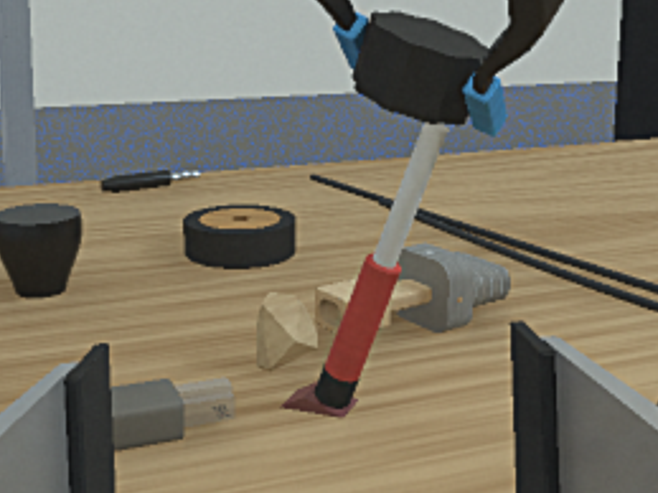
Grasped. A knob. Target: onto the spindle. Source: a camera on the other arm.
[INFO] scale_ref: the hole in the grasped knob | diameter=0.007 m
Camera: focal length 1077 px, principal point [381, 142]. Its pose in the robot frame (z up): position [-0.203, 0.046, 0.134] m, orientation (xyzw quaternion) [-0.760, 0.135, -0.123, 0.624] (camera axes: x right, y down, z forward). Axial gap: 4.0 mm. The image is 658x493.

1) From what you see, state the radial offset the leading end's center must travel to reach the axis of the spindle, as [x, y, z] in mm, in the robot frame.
[7.1, -4.7, -3.0]
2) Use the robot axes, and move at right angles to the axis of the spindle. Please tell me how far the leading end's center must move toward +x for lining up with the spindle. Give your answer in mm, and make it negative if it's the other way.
+7
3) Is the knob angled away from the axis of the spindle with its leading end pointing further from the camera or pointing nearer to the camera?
Further
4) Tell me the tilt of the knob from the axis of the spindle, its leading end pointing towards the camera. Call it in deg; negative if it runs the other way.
-3
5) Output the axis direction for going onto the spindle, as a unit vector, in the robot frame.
[-0.26, 0.21, -0.94]
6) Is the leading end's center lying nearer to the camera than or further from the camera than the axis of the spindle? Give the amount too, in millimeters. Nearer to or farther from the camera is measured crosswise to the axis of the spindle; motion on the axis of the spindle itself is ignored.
Can't tell exactly from this view: probably between 3 mm nearer and 9 mm further. I'd look again from closer, or from another side.
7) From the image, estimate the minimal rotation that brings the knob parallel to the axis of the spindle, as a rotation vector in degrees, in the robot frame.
[-2, 3, 1]
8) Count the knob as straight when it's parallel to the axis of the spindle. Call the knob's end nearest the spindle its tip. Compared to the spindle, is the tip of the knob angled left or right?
Right.
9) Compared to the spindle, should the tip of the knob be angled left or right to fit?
Left.
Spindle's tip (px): [436, 125]
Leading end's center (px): [410, 99]
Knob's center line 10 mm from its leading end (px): [421, 64]
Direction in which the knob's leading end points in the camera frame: [-0.29, 0.90, 0.33]
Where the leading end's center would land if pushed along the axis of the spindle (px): [405, 112]
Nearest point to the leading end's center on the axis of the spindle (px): [441, 112]
